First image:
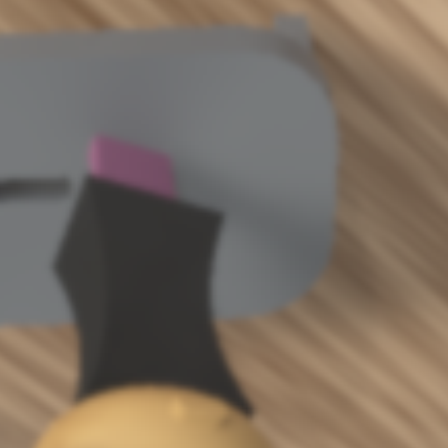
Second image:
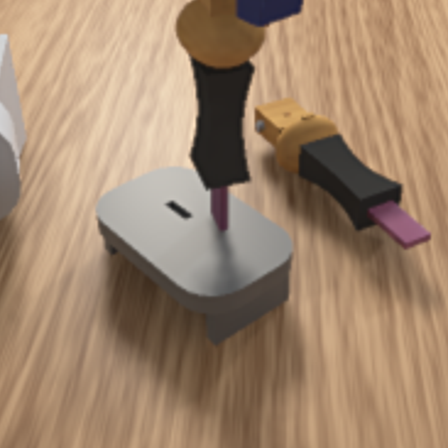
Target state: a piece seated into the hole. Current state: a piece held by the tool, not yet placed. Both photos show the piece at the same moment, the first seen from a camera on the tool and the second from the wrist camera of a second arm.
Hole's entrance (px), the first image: (30, 189)
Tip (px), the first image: (130, 153)
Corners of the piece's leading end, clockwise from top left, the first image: (95, 132), (172, 155), (165, 174), (88, 151)
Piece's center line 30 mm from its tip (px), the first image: (147, 356)
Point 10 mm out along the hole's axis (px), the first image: (24, 250)
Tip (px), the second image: (219, 220)
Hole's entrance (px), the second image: (178, 209)
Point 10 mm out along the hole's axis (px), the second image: (176, 172)
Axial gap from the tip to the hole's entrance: 0.6 mm
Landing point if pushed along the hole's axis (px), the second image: (219, 222)
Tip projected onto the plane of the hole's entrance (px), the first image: (130, 149)
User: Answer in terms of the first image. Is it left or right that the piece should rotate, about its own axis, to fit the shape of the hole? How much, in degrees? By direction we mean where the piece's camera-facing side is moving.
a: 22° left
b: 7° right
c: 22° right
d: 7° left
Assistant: a
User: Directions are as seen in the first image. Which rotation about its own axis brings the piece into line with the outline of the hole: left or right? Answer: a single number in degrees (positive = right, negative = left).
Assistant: -22
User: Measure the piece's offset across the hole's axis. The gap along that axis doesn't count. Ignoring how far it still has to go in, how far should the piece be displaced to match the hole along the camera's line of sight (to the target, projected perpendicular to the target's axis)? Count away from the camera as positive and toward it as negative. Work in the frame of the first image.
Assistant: +4.8 mm
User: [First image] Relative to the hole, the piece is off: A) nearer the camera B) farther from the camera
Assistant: A
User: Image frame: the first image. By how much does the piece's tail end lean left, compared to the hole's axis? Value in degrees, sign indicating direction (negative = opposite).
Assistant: -3
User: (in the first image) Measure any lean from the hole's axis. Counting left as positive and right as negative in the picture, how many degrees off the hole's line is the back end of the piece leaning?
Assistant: -3°
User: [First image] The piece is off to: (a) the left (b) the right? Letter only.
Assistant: b
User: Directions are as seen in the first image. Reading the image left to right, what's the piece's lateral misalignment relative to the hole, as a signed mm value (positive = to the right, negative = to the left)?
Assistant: +9.0 mm
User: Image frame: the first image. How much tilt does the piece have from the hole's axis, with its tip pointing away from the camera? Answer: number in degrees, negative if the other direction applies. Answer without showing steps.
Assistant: 0
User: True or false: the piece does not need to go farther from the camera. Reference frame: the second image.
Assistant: False
